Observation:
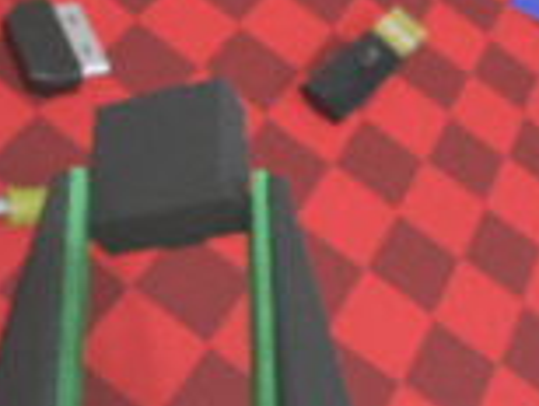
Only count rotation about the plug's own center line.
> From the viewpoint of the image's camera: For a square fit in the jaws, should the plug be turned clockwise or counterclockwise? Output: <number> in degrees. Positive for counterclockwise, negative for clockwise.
-25
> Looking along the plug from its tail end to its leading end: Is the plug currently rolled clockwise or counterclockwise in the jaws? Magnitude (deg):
25° counterclockwise
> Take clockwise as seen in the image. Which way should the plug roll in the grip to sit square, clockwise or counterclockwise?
Clockwise
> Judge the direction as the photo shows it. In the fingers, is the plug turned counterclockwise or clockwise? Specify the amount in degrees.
25° counterclockwise
